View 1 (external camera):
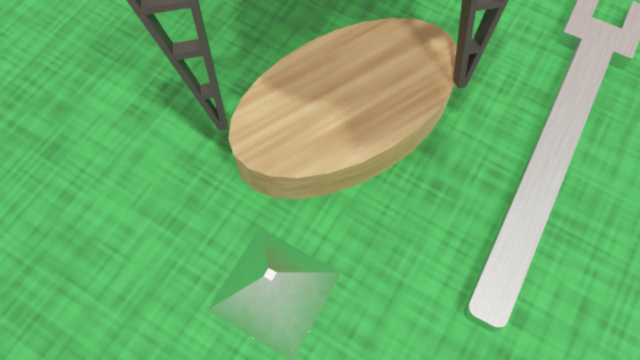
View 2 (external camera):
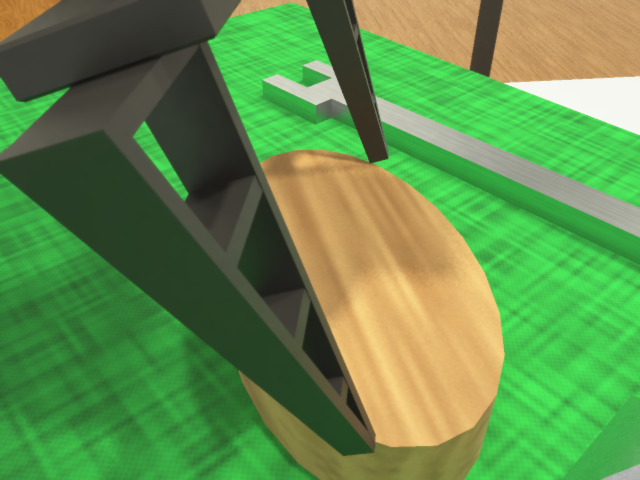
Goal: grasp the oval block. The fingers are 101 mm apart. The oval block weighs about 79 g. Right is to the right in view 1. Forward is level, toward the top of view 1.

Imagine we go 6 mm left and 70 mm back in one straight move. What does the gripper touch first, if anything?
Nothing
